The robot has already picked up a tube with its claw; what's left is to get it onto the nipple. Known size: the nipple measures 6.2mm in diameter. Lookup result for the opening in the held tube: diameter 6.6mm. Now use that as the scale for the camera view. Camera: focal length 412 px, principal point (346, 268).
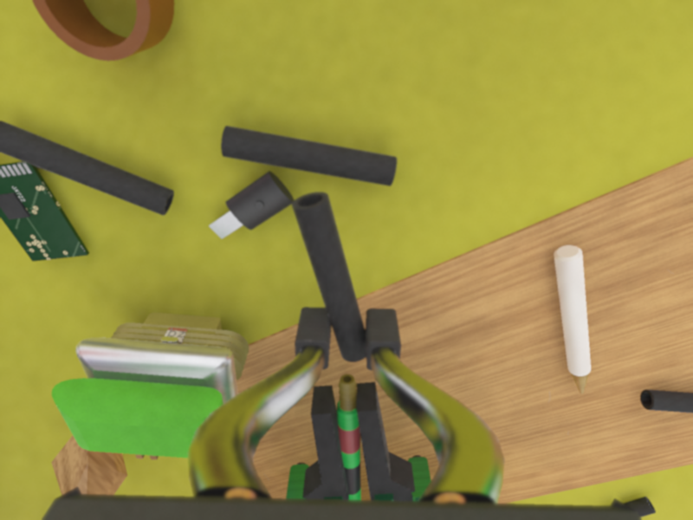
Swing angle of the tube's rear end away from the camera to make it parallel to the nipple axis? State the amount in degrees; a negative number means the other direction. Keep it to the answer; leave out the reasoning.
4
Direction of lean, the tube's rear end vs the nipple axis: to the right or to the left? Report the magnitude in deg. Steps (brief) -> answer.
Leading end at (355, 351)
50 mm back along its center line: (315, 216)
If it were straight, that would be at (352, 207)
The difference has a component of 37.4 px to the left
At about 3.81 px/mm, that's 37.4 / 3.81 = 9.8 mm
Its rear end leans asin(9.8 / 50) = 11° that way, so its leading end points to the right
Answer: 11 deg left
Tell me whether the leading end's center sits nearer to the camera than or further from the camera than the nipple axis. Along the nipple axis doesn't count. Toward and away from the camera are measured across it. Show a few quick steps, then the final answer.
Leading end at (355, 351), nipple at (347, 379)
Gap along the axis ≈ 10.5 mm
Pushed straight on, it lands at (356, 375)
Its miss has a component of 3.5 px further from the camera
Scale that way ≈ 2.17 px/mm
Offset = 3.5 / 2.17 = 1.6 mm
Answer: further
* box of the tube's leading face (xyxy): [341, 341, 370, 362]
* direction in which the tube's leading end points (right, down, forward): [0.22, 0.81, 0.54]
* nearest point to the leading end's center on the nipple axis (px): (346, 355)
